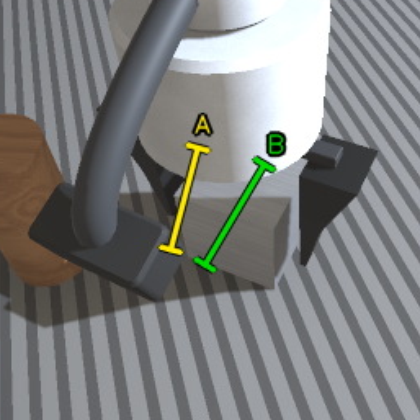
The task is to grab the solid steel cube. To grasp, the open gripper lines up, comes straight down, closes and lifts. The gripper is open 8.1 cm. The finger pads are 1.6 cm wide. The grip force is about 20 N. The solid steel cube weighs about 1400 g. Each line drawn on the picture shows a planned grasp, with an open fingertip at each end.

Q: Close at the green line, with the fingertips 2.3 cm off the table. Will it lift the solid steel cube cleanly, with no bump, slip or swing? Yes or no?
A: Yes
